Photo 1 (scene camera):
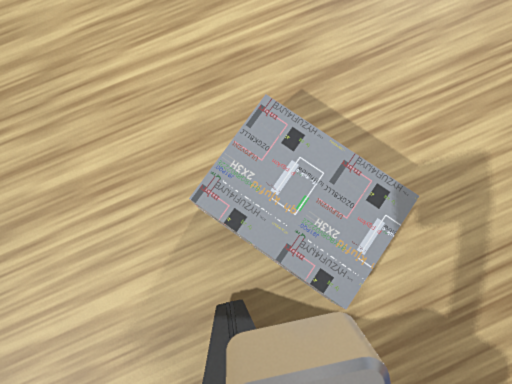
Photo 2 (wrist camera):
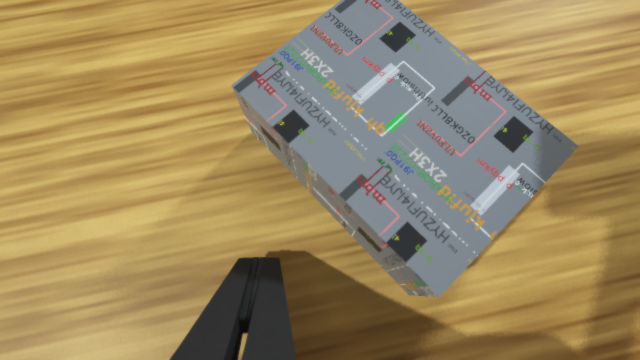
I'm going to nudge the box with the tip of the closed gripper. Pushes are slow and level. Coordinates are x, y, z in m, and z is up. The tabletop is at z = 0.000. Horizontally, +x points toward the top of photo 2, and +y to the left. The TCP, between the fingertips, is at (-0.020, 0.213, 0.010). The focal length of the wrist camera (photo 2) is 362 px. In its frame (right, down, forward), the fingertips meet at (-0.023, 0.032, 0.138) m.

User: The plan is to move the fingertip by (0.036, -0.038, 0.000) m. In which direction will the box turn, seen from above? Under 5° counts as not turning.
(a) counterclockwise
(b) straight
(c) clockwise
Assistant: b

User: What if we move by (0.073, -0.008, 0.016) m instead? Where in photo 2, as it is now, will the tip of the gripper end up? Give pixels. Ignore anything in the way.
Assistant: (283, 71)
